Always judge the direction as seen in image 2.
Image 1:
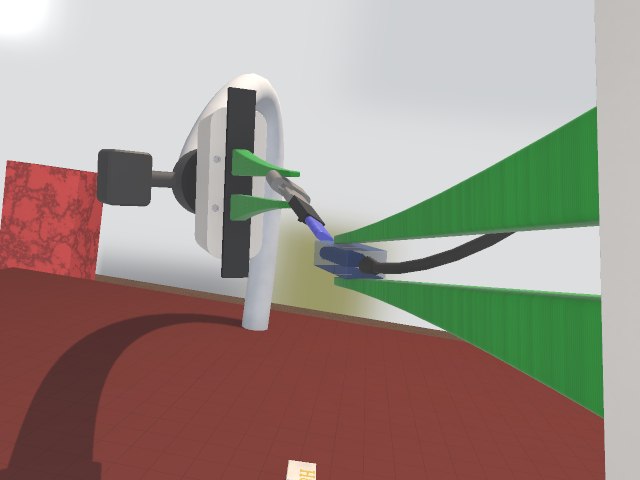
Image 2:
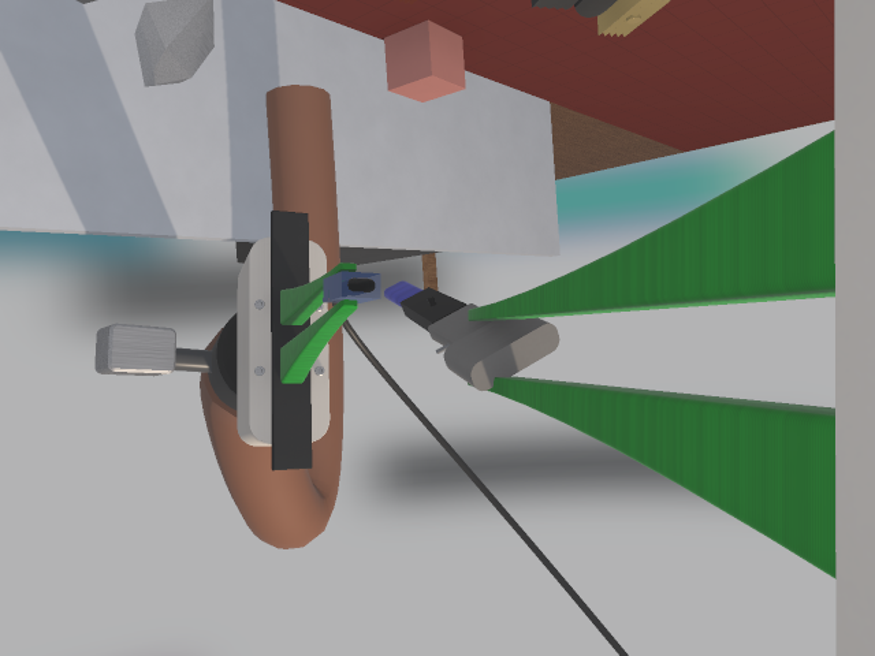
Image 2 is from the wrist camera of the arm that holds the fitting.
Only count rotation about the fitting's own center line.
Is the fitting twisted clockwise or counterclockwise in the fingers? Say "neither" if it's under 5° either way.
Counterclockwise
